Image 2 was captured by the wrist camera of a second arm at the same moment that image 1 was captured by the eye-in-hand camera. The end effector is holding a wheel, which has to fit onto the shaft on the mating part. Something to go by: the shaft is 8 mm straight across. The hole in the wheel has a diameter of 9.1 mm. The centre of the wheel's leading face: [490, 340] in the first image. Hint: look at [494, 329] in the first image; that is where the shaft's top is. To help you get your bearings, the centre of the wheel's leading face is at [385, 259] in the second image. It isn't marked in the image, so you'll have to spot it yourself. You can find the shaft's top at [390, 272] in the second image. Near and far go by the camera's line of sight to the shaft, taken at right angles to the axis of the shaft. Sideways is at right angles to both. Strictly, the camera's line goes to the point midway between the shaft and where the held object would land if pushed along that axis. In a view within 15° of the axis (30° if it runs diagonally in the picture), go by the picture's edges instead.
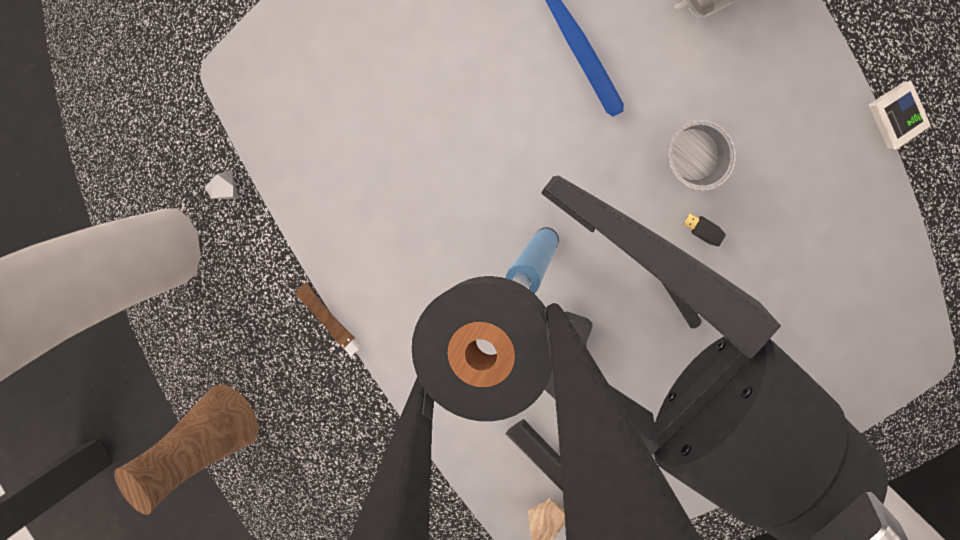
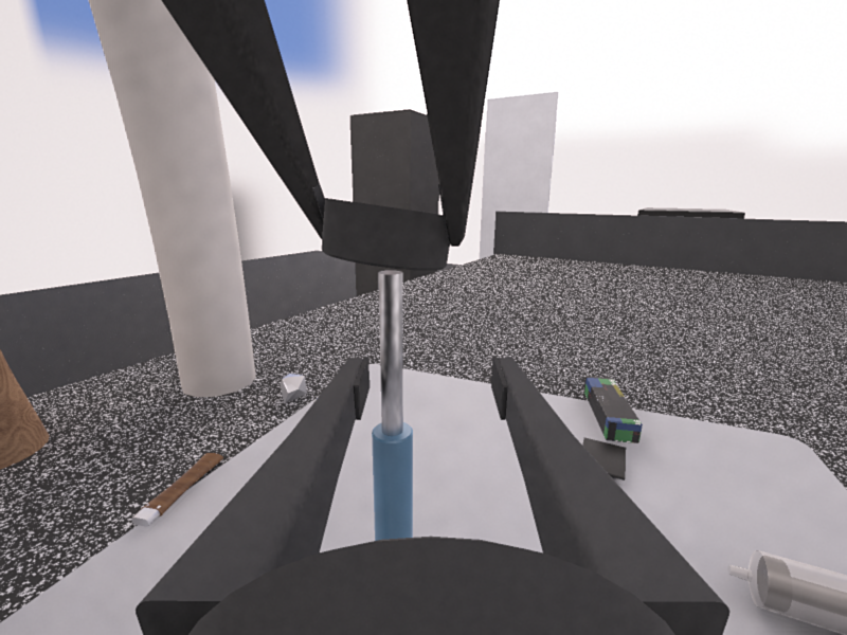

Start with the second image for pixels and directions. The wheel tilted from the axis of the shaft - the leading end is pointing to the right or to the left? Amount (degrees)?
Left, 8°

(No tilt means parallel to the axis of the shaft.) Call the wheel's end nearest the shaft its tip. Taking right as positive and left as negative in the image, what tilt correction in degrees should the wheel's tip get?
8°

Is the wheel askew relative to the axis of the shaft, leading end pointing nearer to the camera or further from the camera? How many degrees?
Nearer, 1°

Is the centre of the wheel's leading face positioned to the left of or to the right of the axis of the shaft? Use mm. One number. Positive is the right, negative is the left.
-2

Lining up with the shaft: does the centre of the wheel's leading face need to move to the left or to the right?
Right

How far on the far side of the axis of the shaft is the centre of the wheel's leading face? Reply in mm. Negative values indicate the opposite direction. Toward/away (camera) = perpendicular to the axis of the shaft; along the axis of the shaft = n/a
-1

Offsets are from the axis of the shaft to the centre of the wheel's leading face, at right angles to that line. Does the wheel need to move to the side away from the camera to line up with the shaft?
Yes
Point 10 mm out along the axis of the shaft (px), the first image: [487, 341]
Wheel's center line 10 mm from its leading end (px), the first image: [484, 349]
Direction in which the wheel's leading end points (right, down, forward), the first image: [0.17, -0.11, 0.98]
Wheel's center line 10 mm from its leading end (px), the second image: [388, 227]
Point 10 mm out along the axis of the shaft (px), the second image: [390, 241]
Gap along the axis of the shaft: 5 mm
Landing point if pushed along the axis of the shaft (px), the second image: [385, 272]
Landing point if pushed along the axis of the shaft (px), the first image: [493, 335]
